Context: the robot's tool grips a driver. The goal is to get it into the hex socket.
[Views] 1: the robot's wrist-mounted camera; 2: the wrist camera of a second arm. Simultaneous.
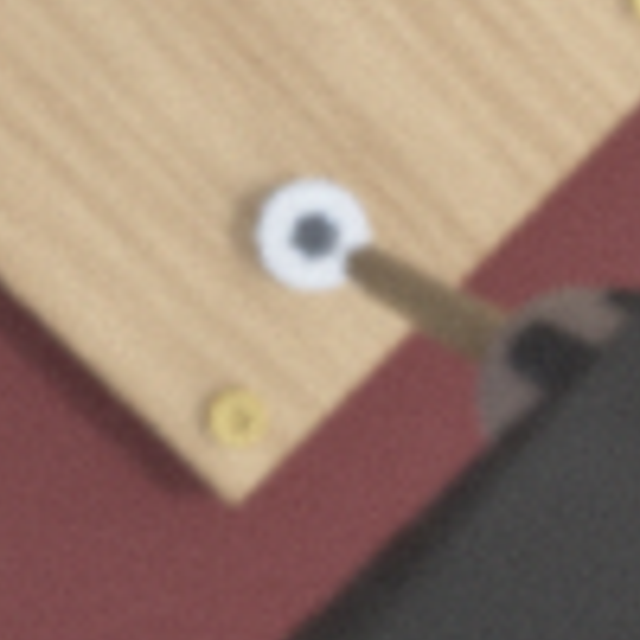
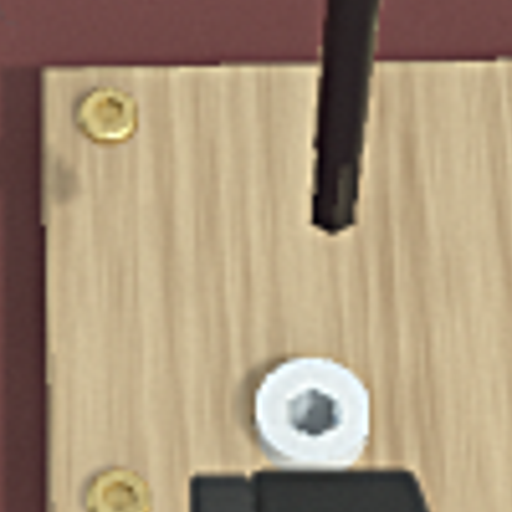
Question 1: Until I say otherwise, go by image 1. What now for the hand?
It's lined up and straight, so guide it straight in.
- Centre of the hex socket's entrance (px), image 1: [313, 235]
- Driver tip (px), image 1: [363, 265]
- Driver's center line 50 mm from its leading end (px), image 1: [468, 326]
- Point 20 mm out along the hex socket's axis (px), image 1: [344, 253]
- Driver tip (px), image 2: [331, 214]
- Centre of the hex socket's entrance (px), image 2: [312, 409]
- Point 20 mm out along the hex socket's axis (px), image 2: [324, 289]
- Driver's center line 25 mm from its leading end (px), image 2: [350, 30]
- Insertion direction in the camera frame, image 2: [0.02, 0.55, 0.84]
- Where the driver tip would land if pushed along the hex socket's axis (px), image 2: [312, 409]
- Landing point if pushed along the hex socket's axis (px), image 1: [313, 235]
